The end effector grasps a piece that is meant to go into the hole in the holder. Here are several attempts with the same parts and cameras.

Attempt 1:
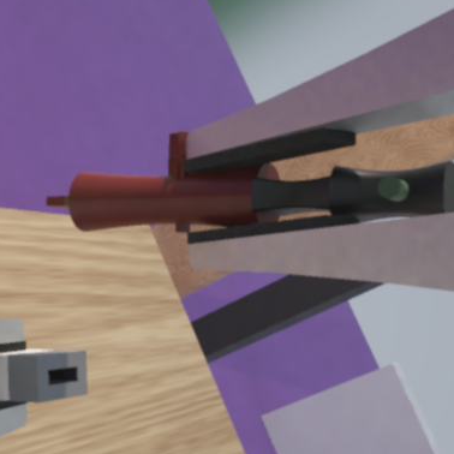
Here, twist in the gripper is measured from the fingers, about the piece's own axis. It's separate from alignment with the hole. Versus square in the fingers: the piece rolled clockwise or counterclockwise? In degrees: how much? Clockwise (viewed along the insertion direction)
0 degrees

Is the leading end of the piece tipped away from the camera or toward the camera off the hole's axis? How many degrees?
Toward, 4 degrees

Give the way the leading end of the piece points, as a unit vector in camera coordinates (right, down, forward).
[-0.82, -0.04, 0.58]

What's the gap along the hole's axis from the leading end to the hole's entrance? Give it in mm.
0 mm

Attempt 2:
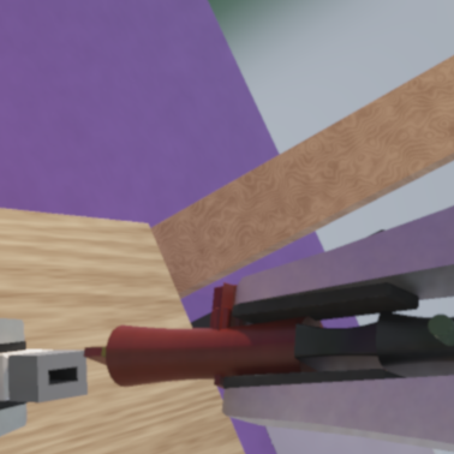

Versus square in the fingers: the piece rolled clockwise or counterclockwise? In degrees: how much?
0 degrees

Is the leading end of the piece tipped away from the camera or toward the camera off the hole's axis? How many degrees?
0 degrees

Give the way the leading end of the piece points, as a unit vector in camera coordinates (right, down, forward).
[-0.77, 0.07, 0.63]

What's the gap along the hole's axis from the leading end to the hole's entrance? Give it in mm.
8 mm

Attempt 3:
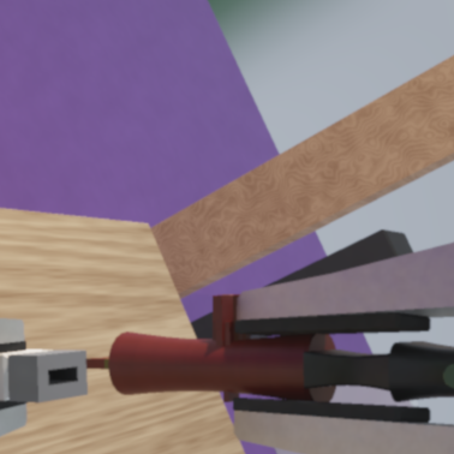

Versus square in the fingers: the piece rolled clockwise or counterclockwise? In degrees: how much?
Counterclockwise, 5 degrees

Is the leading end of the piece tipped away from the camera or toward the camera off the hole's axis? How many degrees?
0 degrees

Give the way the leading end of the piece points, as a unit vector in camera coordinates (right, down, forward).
[-0.77, 0.03, 0.64]

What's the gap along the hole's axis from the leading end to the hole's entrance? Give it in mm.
10 mm

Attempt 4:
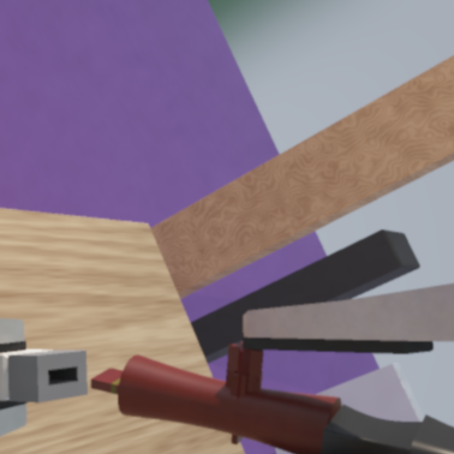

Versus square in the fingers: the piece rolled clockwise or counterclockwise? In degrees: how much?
Counterclockwise, 11 degrees

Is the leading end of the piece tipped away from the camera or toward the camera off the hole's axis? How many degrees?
Toward, 12 degrees

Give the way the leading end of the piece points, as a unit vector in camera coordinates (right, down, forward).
[-0.87, -0.16, 0.48]

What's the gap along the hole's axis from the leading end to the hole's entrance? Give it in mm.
8 mm

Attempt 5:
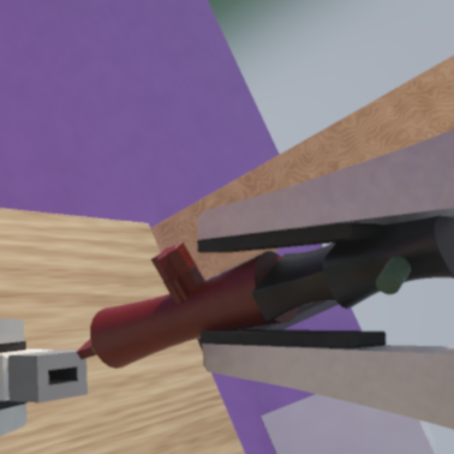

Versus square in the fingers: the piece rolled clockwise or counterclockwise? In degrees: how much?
Counterclockwise, 28 degrees

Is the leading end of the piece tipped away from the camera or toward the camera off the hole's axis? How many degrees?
Away, 8 degrees

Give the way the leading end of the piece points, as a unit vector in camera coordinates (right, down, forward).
[-0.66, 0.26, 0.71]

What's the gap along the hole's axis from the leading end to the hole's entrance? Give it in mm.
6 mm

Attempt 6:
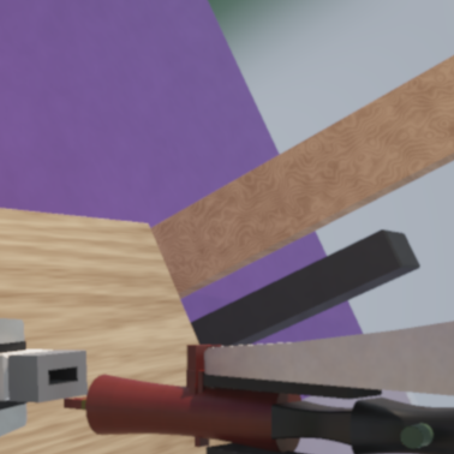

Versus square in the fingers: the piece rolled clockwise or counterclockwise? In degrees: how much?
Clockwise, 4 degrees

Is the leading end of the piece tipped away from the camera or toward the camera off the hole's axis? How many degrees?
Toward, 3 degrees

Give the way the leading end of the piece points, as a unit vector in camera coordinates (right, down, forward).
[-0.80, 0.02, 0.61]

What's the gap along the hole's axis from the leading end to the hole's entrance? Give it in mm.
3 mm

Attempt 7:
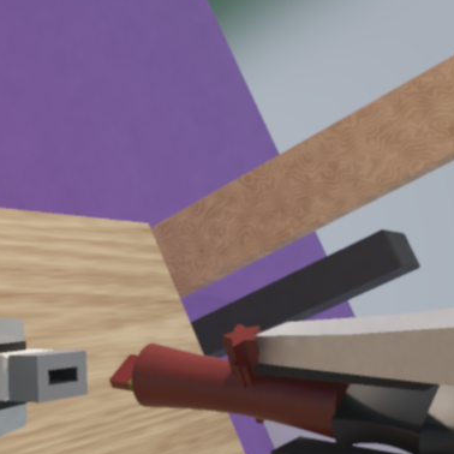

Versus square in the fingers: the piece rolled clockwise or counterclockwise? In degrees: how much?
Counterclockwise, 21 degrees

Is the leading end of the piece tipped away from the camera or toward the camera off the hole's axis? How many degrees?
Toward, 1 degree

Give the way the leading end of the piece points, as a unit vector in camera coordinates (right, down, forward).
[-0.77, -0.06, 0.63]

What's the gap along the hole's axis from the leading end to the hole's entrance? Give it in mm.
13 mm

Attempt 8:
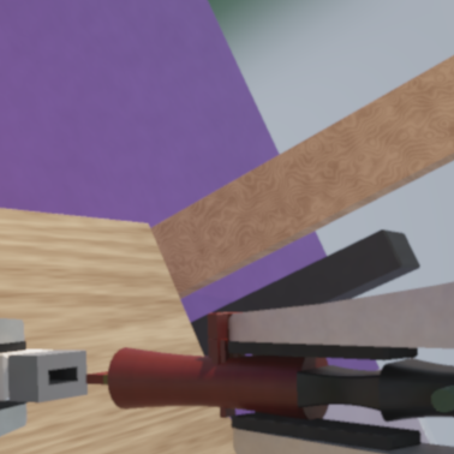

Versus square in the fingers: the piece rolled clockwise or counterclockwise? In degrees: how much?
0 degrees

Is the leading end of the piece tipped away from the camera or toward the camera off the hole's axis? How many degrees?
0 degrees

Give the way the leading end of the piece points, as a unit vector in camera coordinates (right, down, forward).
[-0.77, 0.03, 0.64]

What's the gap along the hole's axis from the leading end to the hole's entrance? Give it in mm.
8 mm
